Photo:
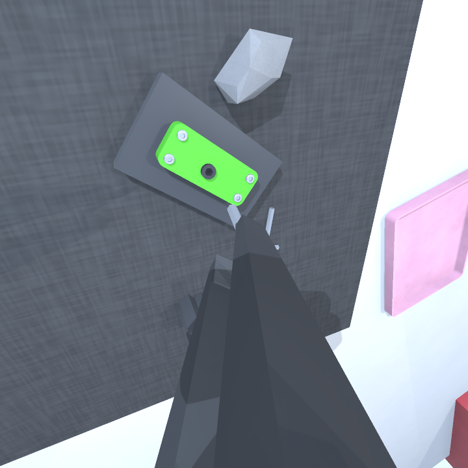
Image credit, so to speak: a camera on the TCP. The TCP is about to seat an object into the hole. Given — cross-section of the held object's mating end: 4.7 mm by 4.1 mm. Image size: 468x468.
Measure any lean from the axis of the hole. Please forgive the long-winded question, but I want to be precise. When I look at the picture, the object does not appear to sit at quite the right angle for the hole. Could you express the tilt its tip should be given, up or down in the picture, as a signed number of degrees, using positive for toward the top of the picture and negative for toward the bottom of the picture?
-6.1°
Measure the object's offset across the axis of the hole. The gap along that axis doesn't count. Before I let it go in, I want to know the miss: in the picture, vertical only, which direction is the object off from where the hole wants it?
Down
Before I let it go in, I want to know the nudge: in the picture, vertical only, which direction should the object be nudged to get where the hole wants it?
Up
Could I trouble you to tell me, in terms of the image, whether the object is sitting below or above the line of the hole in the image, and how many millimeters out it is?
Below, 2.4 mm
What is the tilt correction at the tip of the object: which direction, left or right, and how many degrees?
Left, 8.2°
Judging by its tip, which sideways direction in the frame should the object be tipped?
Left
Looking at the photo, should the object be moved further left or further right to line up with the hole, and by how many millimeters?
Further right, 3.7 mm
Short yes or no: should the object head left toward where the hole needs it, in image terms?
No
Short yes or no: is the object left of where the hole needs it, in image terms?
Yes
